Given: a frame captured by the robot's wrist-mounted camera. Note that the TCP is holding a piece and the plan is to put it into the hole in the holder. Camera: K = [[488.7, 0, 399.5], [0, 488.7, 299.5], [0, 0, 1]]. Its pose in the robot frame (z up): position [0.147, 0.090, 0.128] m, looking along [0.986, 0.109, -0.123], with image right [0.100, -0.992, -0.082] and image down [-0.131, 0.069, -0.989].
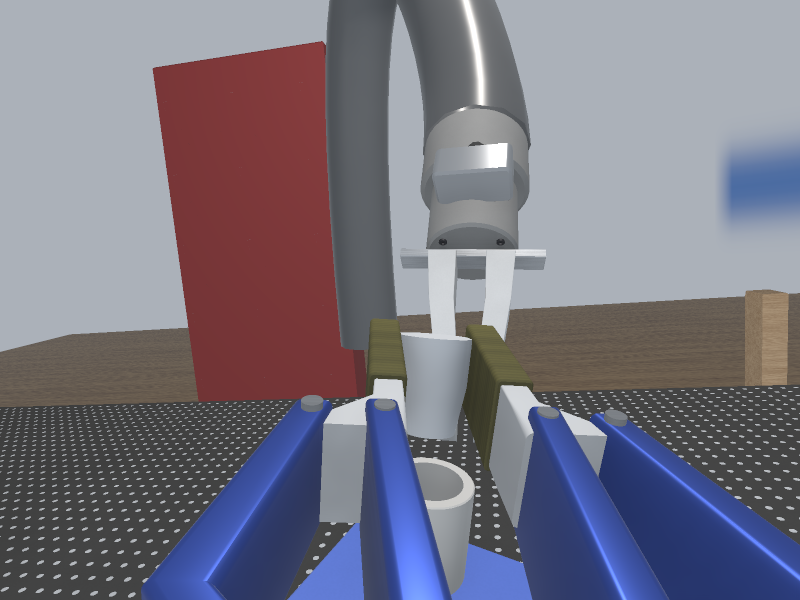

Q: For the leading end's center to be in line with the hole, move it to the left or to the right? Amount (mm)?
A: 2.0 mm right

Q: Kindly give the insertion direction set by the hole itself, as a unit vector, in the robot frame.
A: [0.06, 0.17, -0.98]

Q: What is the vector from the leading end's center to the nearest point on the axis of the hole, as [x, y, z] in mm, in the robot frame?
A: [5.2, -2.1, -0.1]

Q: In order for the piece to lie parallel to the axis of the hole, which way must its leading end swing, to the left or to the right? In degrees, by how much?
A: 1 deg left

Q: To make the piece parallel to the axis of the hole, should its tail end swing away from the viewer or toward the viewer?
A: toward

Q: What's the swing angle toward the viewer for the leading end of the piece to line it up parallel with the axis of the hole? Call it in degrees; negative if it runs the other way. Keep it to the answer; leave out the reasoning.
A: -11

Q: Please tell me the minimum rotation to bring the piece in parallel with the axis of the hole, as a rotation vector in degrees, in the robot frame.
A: [1, -11, -2]

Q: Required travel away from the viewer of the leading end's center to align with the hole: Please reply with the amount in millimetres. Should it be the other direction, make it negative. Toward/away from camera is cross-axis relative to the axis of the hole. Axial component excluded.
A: +5.2

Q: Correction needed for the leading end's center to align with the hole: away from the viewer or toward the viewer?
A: away

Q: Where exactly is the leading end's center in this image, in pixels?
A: (428, 431)

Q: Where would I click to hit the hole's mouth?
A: (429, 480)

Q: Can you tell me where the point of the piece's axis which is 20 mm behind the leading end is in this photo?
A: (432, 368)

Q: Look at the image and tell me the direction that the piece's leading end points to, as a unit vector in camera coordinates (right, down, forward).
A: [-0.08, 1.00, 0.00]

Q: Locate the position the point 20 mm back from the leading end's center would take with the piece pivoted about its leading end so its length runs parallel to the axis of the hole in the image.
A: (433, 371)

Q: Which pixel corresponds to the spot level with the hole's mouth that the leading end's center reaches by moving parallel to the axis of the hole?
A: (422, 488)
